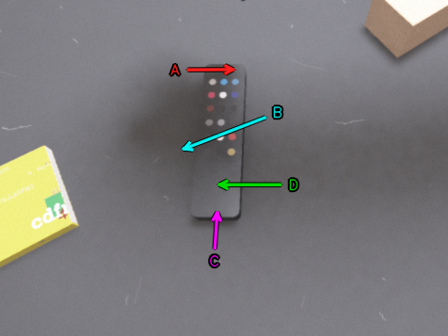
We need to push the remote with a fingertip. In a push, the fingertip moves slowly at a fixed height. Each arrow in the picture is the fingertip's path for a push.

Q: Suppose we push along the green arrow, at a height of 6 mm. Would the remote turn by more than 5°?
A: Yes.
